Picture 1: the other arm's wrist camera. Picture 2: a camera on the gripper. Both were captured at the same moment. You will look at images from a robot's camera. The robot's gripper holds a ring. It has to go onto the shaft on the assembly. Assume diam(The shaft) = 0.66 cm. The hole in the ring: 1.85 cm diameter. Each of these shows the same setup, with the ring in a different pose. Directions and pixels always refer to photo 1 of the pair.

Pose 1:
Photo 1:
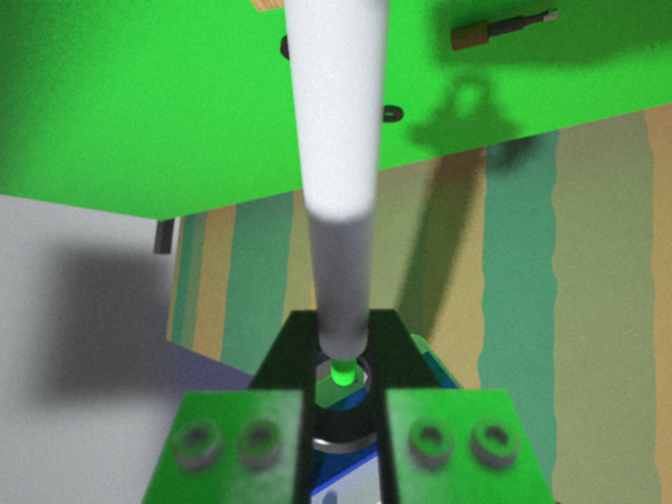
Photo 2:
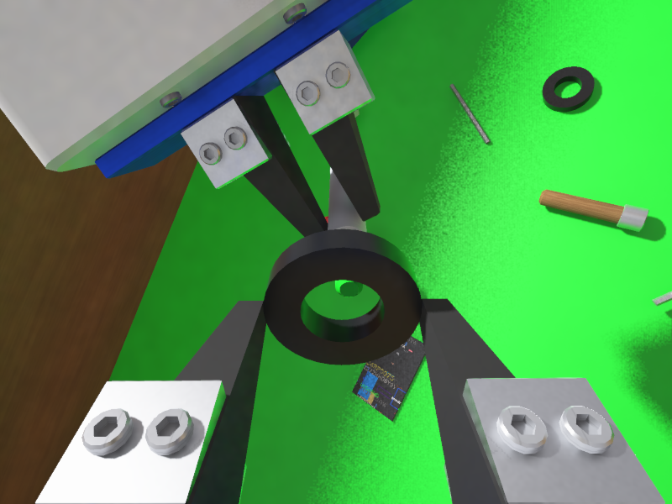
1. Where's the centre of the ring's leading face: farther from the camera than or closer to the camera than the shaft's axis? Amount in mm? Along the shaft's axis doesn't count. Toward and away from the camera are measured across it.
Closer, 0.4 mm
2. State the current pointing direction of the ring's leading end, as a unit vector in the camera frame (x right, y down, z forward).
[-0.03, -0.69, -0.72]
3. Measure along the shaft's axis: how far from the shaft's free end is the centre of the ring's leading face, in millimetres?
0.2 mm

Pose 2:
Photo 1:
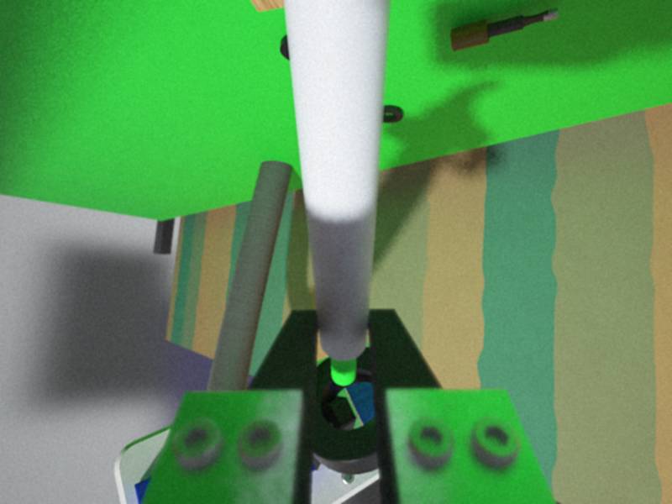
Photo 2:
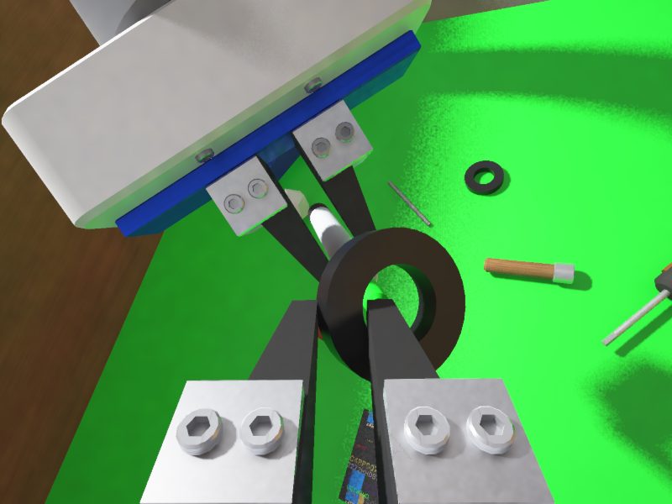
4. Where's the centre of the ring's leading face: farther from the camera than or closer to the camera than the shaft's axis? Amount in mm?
Closer, 3.6 mm
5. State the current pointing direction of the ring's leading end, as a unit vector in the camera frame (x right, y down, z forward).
[-0.35, -0.76, -0.55]
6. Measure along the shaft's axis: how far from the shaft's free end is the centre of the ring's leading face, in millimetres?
6.3 mm

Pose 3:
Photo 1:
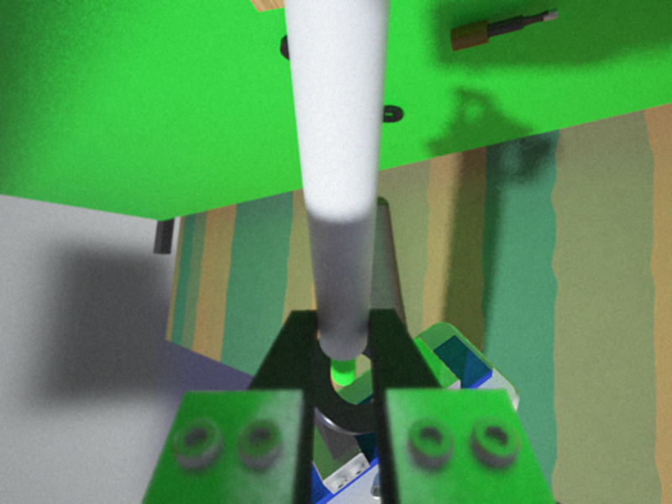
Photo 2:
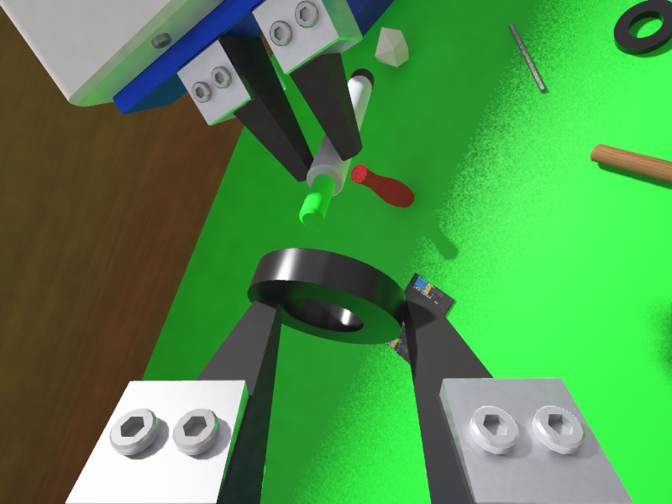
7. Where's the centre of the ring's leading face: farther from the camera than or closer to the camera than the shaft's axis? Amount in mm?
Farther, 8.8 mm
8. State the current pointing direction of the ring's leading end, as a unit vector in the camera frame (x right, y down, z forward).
[0.21, -0.49, -0.85]
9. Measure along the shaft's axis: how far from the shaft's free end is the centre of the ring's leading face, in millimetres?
18.1 mm

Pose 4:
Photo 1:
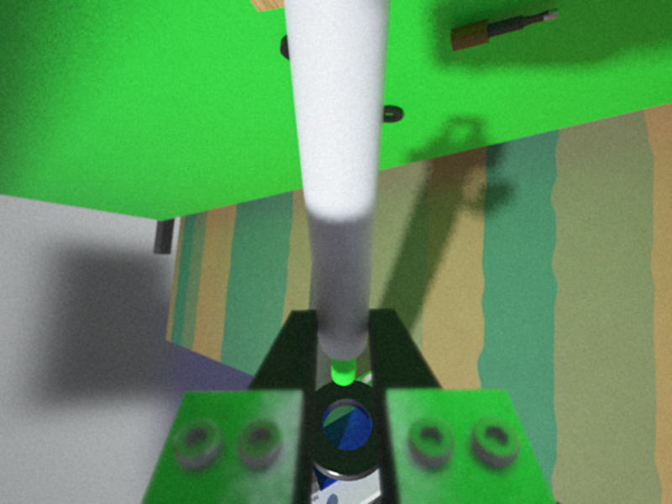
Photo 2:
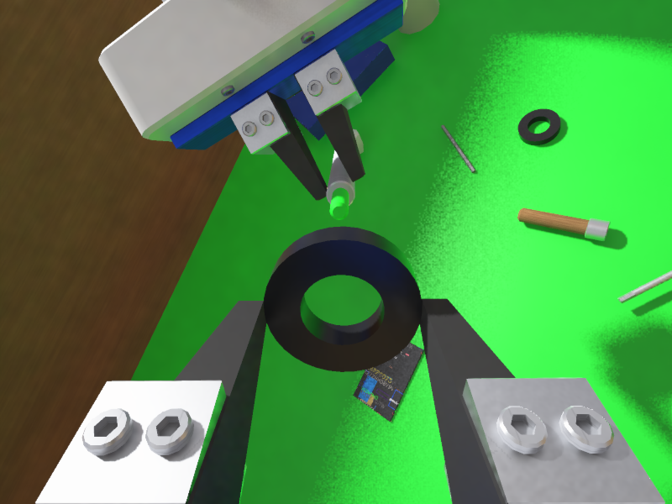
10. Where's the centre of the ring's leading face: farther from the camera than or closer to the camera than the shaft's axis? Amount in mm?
Farther, 3.4 mm
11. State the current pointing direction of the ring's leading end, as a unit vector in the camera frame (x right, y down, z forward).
[-0.03, -0.69, -0.72]
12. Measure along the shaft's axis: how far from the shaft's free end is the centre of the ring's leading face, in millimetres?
47.9 mm
